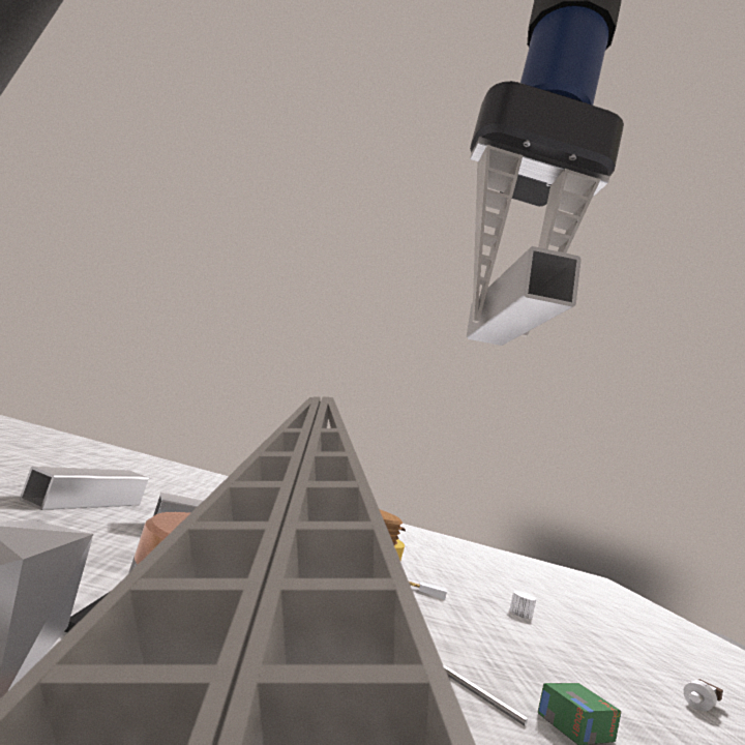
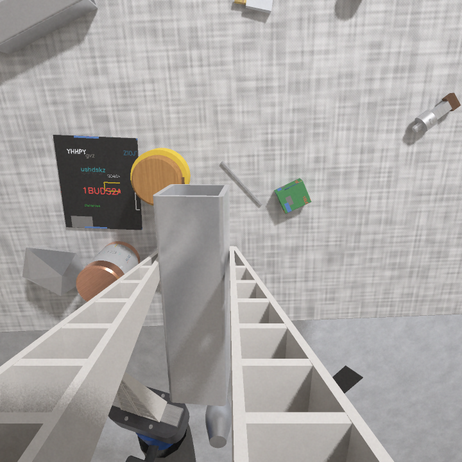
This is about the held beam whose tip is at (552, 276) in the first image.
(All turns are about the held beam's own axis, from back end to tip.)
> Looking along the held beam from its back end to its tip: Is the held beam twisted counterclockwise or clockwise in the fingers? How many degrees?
5° clockwise
